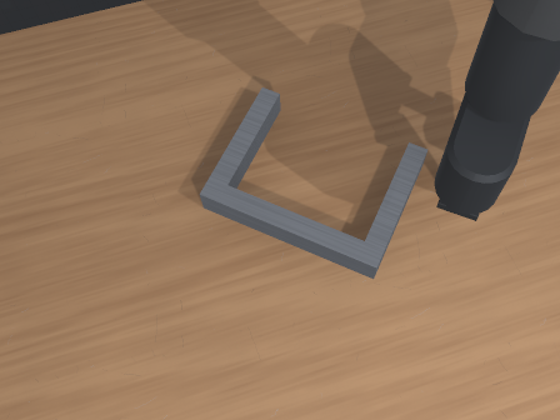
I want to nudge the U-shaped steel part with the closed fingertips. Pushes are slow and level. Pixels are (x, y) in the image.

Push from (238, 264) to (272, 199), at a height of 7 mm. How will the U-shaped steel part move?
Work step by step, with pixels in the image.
In the image, it goes mostly up.
The center of mass is at (307, 195).
The push's line passes left of the center of mass.
Pushing up, left of the center of mass, turns it clockwise.
Answer: It slides, and turns clockwise by about 10° (seen from above).
